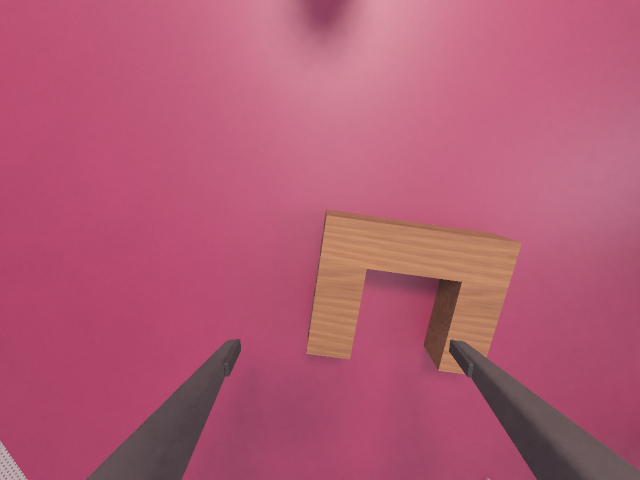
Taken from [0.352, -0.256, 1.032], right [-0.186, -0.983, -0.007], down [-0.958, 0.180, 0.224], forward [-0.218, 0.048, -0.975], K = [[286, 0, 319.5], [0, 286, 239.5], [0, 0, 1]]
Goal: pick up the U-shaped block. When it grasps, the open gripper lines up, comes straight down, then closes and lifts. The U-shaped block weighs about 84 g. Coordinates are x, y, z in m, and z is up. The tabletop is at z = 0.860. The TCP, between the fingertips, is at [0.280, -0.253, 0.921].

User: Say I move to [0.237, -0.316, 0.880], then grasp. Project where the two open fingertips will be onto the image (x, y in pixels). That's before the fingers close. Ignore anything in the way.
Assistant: [379, 349] and [531, 350]

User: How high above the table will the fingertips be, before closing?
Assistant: 0.020 m

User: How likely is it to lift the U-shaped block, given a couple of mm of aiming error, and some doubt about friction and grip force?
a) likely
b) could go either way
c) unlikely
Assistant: a
